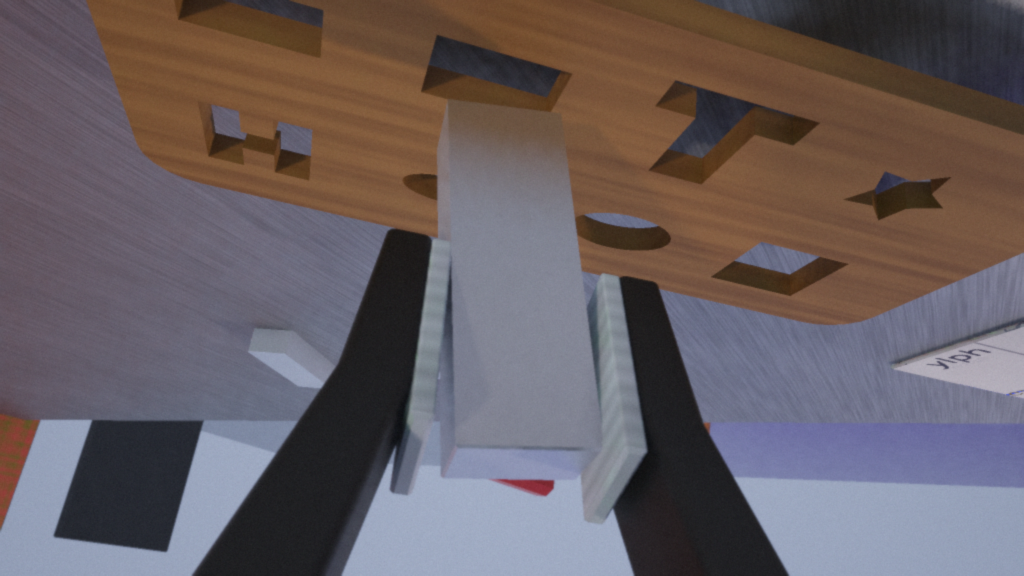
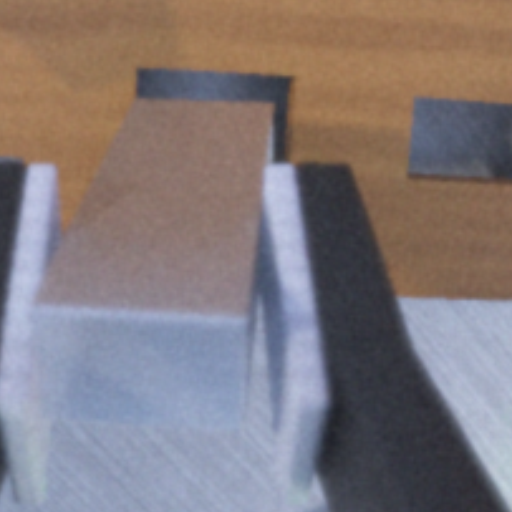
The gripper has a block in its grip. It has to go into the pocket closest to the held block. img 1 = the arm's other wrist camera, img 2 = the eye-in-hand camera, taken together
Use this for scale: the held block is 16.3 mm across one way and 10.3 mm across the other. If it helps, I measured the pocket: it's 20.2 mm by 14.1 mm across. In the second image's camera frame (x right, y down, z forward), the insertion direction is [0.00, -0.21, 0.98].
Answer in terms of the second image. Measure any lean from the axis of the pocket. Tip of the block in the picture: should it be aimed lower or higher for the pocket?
lower

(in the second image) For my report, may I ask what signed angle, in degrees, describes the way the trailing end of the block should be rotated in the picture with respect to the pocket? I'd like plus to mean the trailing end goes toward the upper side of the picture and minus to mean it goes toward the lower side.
+12°

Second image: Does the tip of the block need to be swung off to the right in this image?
No.

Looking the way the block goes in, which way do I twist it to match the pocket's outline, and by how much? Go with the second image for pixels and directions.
Clockwise, 3°

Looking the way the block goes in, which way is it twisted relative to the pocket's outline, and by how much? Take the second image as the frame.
Counterclockwise, 3°
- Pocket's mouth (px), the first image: [493, 83]
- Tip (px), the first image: [497, 130]
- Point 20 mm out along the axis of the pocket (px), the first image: [475, 199]
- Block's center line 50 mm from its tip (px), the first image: [520, 461]
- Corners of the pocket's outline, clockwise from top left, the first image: [436, 34], [572, 73], [543, 125], [420, 92]
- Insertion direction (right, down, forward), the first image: [0.12, -0.92, 0.37]
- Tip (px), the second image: [203, 140]
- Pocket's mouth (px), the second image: [213, 126]
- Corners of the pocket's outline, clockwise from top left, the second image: [136, 67], [296, 75], [288, 185], [131, 177]
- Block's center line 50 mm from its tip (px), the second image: [137, 370]
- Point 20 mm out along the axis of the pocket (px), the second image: [223, 151]
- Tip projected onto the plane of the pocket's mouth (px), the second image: [200, 131]
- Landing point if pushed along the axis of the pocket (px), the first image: [504, 83]

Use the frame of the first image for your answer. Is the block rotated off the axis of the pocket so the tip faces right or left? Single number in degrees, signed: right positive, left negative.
-9

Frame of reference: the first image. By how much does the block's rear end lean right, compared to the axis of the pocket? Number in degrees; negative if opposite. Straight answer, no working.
+9
